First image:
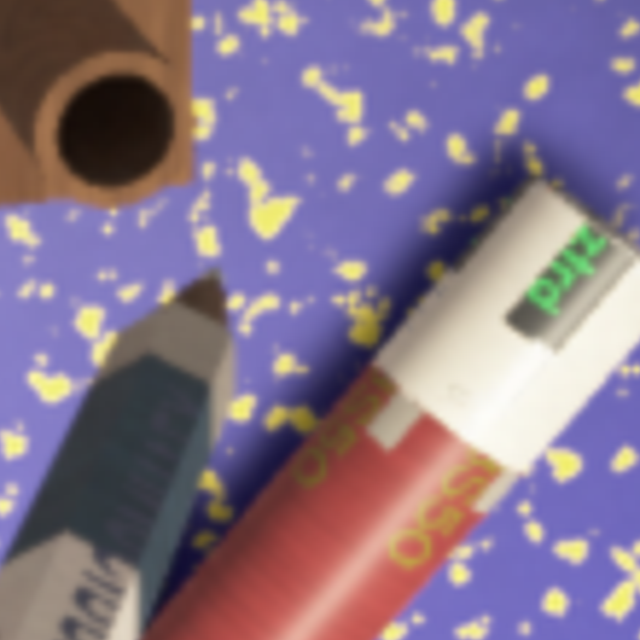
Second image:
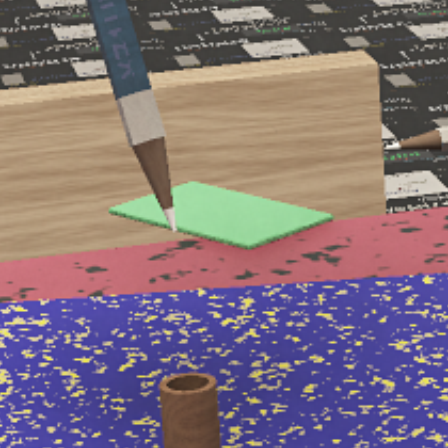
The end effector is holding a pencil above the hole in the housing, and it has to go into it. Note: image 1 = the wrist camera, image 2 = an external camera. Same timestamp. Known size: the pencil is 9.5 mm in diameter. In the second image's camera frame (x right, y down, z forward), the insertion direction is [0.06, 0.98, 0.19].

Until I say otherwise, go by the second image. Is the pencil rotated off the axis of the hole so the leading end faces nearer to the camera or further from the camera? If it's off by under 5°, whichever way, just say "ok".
nearer
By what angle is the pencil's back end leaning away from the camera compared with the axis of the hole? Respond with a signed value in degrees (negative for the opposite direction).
17
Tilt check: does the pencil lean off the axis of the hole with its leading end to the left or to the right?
right
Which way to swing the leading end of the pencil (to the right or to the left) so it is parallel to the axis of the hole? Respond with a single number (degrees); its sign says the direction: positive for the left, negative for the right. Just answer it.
12
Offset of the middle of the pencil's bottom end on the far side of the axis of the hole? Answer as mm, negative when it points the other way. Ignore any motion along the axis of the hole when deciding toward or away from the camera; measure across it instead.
1
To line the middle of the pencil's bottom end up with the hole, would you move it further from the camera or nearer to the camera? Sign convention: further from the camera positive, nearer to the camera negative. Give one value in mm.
-1
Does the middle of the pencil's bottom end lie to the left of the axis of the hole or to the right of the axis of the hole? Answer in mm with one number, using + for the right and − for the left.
0
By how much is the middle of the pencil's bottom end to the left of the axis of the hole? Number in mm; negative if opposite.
0
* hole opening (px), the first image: (115, 131)
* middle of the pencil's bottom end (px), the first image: (215, 271)
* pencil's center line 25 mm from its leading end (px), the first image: (169, 376)
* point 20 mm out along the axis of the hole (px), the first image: (170, 201)
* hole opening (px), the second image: (187, 383)
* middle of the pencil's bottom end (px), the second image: (174, 231)
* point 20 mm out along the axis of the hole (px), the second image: (181, 304)
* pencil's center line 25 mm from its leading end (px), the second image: (144, 130)
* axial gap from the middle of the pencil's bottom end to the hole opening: 38 mm
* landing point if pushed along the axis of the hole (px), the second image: (186, 382)
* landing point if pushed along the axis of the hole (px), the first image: (107, 130)
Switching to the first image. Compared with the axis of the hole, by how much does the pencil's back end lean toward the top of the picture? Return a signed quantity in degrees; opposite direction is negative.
0
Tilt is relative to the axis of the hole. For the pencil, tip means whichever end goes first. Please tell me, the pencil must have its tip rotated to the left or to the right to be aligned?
To the left.
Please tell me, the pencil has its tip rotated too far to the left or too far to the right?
Too far to the right.
